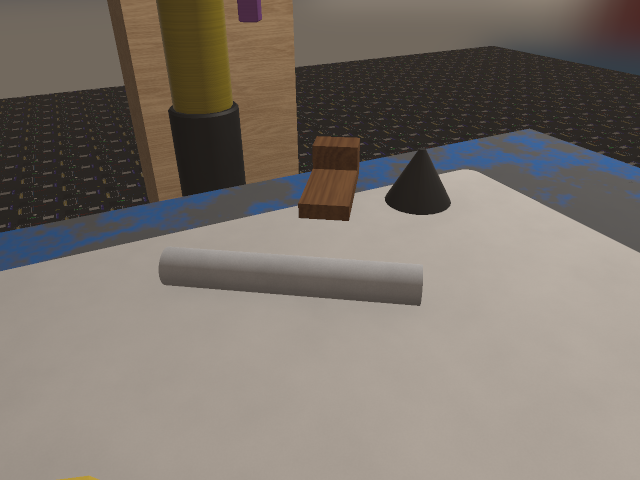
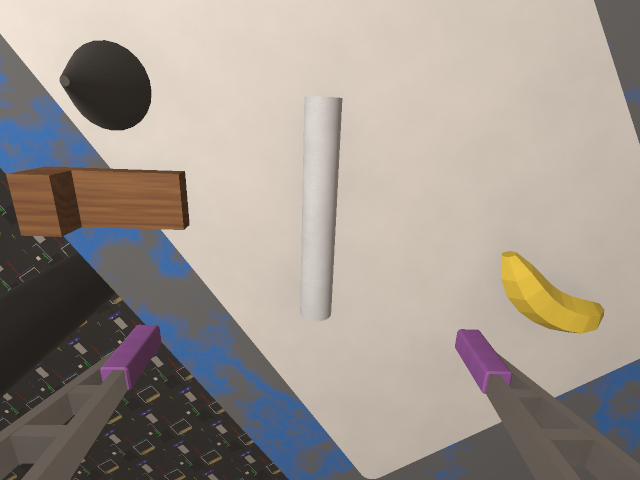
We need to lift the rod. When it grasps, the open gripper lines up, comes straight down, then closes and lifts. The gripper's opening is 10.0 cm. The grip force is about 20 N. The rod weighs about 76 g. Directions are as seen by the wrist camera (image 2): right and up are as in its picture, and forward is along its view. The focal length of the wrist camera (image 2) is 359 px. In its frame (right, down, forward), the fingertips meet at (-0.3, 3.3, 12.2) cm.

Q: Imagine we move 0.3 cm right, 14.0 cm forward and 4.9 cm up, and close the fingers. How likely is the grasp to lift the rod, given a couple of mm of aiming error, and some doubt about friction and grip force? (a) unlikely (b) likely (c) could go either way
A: c

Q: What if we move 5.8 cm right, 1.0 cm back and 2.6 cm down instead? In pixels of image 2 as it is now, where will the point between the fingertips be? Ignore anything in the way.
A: (494, 427)

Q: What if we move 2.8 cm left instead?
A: (226, 336)
